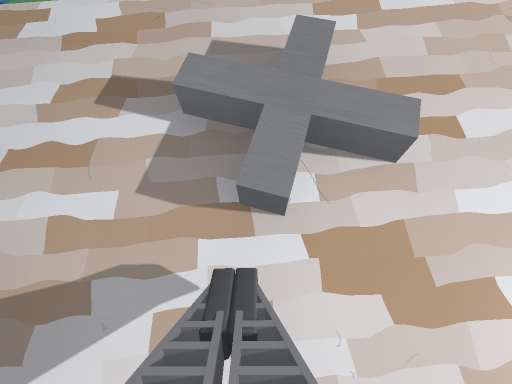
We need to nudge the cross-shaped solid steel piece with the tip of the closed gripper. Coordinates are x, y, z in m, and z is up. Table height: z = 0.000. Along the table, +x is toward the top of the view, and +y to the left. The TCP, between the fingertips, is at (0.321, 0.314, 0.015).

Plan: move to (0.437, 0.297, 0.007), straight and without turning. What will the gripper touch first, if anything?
The cross-shaped solid steel piece

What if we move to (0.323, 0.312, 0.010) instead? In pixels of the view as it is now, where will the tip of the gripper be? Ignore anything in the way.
(243, 276)

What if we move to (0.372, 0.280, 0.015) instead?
(313, 163)

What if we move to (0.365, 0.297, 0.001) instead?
(276, 190)

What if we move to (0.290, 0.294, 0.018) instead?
(292, 376)
